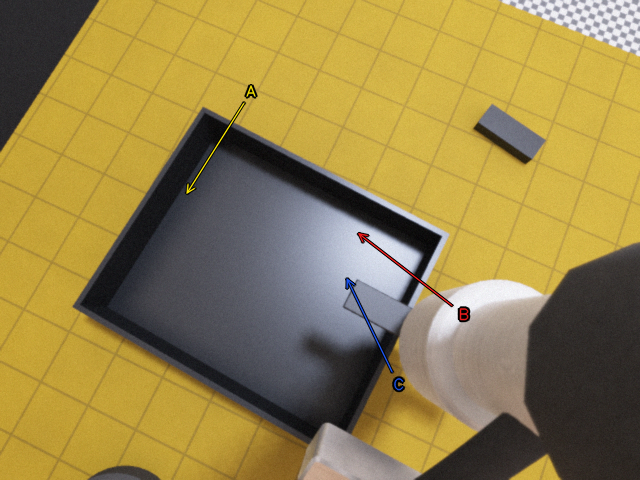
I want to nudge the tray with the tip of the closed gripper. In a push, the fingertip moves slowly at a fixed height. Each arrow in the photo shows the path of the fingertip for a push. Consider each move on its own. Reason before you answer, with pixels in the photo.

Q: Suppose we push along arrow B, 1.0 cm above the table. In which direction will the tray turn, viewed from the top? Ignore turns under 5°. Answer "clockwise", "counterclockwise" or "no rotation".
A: Center of mass: (269, 274)
Path: (451, 305) to (359, 233)
Looking along the push, its line passes 7.3 cm right of the center of mass.
Pushing on the right turns it counterclockwise.
Answer: counterclockwise

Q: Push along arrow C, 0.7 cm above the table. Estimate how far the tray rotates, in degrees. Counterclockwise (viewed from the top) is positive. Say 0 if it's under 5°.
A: Center of mass: (269, 274)
Path: (392, 371) to (347, 279)
Looking along the push, its line passes 5.6 cm right of the center of mass.
Pushing on the right turns it counterclockwise.
Answer: 15
